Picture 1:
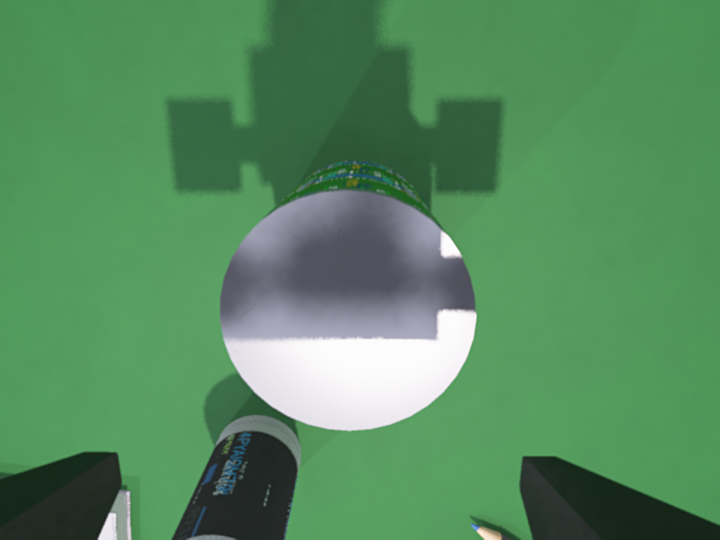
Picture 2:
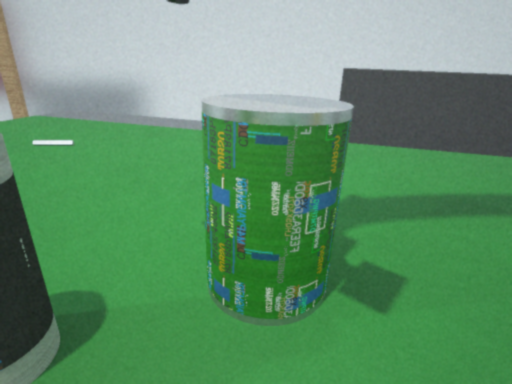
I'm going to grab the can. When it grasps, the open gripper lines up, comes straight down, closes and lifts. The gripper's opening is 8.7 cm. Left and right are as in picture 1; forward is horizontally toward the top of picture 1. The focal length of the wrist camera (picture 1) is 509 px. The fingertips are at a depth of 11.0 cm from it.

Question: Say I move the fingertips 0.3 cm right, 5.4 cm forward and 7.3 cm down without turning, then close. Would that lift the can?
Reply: No

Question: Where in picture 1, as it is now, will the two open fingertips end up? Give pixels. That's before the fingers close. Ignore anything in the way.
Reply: (211, 181) and (478, 182)

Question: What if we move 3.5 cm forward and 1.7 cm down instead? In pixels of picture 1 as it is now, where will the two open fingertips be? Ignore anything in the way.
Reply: (134, 291) and (512, 293)

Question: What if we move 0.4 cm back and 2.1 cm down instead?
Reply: (160, 426) and (495, 429)

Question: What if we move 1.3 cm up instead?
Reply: (88, 512) and (540, 517)

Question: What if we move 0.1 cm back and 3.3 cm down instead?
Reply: (174, 392) and (486, 395)

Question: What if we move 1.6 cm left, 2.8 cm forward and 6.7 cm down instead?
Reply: (155, 261) and (420, 262)

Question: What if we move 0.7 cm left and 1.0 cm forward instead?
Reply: (81, 427) and (491, 431)
